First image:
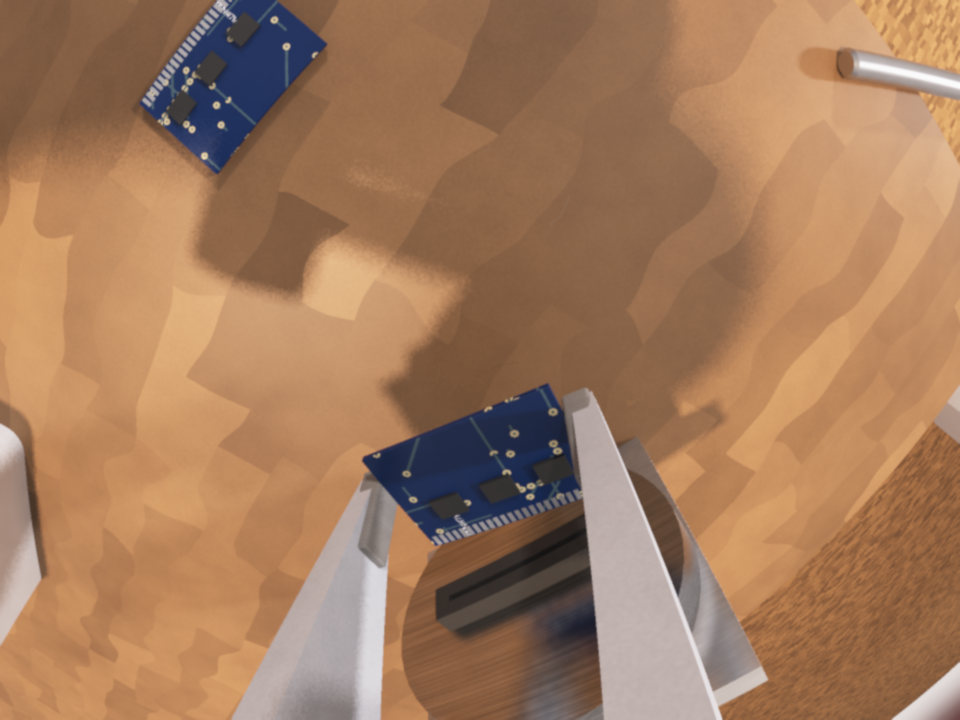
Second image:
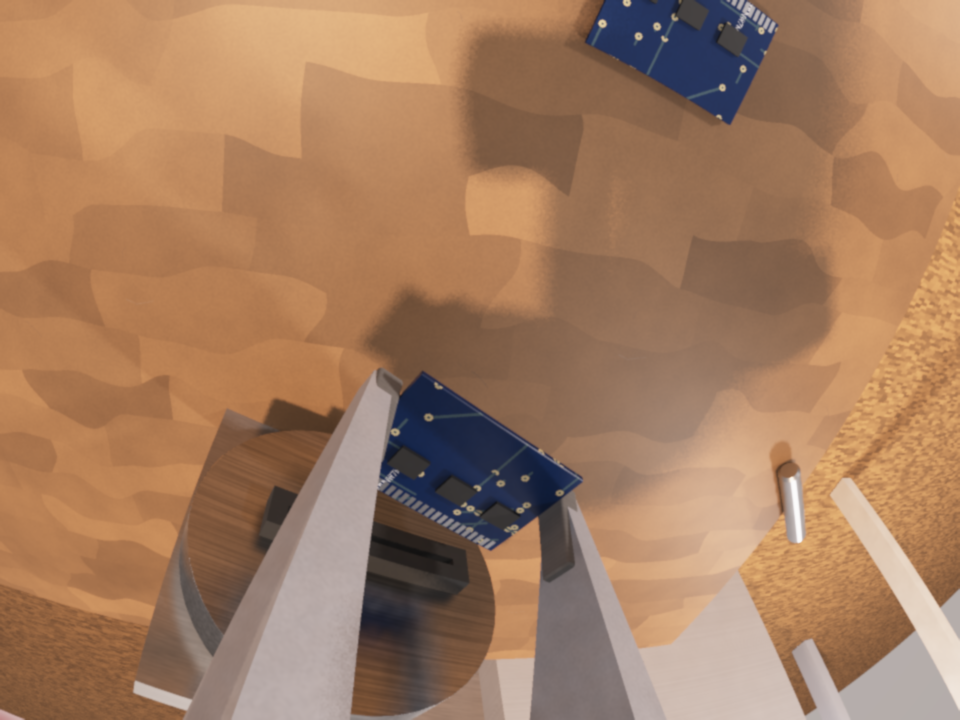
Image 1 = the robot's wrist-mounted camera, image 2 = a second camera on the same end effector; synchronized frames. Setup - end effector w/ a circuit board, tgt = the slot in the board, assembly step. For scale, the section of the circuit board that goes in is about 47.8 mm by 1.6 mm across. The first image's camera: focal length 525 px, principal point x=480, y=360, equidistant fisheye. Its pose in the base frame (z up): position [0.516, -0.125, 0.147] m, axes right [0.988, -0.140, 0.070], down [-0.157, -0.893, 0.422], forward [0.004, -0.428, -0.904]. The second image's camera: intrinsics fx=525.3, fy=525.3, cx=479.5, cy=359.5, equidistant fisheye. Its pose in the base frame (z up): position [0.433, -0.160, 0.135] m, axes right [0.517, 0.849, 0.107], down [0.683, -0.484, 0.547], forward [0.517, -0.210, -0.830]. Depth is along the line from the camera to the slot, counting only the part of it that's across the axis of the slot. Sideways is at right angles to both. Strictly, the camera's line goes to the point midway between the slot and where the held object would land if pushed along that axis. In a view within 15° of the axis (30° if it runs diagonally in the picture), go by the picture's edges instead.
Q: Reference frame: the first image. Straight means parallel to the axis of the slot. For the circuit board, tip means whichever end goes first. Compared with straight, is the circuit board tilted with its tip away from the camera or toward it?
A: It's tilted with its tip away from the camera.

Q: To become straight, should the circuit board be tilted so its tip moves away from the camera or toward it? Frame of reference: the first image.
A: It should be tilted so its tip moves toward the camera.

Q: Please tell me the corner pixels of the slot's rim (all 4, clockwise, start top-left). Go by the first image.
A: x=448, y=595, x=598, y=519, x=600, y=525, x=449, y=601

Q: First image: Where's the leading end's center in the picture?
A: x=515, y=519

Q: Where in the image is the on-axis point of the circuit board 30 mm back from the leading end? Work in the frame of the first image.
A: x=459, y=440

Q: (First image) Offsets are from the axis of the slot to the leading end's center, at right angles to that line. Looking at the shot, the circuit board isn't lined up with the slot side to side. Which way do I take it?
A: Left

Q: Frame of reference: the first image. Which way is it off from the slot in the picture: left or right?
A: Right

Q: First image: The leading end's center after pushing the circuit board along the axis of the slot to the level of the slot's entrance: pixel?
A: x=540, y=546

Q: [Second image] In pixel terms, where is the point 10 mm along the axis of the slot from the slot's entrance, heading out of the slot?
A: x=391, y=517

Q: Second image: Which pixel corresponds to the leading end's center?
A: x=418, y=511

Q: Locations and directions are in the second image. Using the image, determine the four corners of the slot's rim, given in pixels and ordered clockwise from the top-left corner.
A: x=288, y=505, x=453, y=559, x=453, y=565, x=287, y=512

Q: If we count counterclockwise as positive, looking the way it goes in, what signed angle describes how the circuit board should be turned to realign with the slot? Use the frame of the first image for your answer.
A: 7°

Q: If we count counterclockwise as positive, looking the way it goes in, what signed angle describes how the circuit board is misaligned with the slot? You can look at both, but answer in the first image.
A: -7°

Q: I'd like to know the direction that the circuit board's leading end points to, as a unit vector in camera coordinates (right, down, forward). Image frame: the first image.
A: [0.46, 0.77, 0.45]

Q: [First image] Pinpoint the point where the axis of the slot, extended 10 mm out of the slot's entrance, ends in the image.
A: x=501, y=544

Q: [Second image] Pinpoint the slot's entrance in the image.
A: x=374, y=538

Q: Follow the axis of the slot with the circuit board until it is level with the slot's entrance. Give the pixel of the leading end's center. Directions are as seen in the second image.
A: x=396, y=537

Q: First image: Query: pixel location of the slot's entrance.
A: x=521, y=563

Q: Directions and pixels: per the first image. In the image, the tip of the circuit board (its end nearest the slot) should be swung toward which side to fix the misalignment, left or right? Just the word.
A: right

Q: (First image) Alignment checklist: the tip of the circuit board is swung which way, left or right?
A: left

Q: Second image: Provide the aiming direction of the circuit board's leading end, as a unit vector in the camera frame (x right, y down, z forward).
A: [-0.63, 0.66, 0.41]

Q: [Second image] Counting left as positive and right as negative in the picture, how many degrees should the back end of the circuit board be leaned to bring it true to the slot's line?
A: 7°
